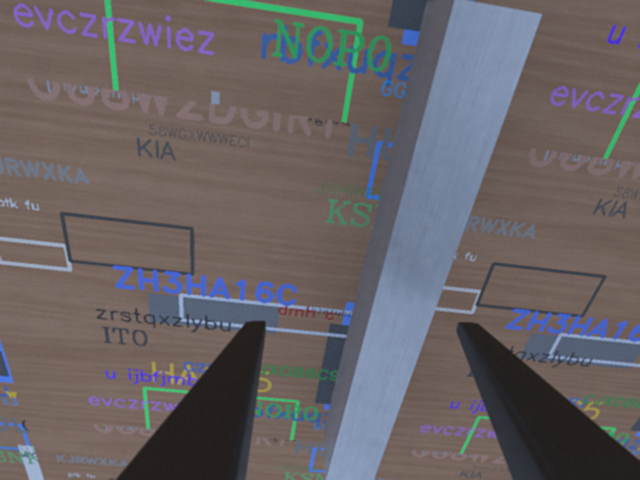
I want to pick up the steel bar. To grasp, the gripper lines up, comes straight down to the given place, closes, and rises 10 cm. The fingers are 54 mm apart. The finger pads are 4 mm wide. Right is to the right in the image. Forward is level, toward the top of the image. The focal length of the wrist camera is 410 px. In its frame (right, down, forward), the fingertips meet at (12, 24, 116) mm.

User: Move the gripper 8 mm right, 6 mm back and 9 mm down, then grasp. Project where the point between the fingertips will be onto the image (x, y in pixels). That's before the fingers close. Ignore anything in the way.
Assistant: (385, 322)

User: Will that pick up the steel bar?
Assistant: No.
